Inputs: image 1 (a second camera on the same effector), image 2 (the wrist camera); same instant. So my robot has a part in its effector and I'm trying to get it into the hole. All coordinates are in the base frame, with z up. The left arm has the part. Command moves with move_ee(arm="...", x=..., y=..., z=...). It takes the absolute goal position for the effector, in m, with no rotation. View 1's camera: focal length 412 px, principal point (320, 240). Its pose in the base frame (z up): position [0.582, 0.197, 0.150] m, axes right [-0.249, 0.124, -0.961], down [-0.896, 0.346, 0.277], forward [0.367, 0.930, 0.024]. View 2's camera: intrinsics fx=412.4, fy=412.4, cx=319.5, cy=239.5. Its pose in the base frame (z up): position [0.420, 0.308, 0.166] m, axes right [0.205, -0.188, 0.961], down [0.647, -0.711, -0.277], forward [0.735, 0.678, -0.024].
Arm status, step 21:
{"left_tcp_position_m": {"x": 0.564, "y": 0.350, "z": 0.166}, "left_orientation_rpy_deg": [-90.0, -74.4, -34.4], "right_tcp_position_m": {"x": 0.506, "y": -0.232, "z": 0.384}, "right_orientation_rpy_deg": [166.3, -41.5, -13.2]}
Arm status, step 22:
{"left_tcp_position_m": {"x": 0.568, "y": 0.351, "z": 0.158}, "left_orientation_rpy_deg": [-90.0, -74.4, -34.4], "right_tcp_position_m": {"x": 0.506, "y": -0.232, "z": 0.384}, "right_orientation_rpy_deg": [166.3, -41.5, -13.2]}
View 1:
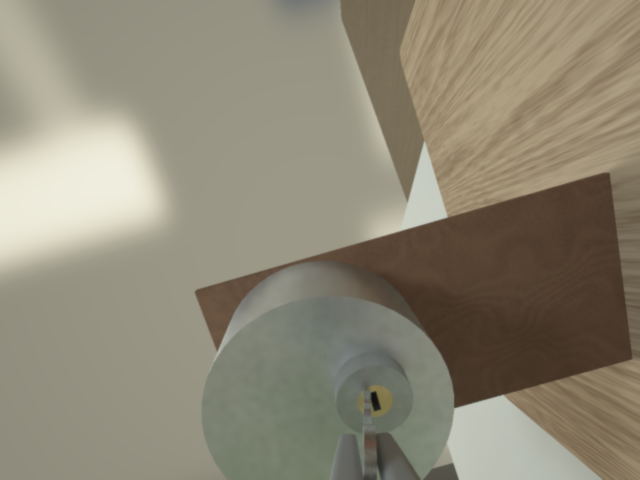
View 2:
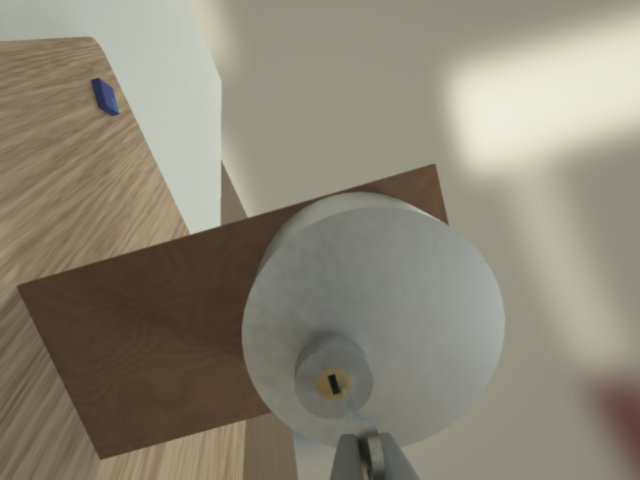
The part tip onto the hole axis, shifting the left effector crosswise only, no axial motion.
move_ee(arm="left", x=0.564, y=0.354, z=0.156)
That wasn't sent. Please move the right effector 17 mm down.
move_ee(arm="right", x=0.506, y=-0.232, z=0.367)
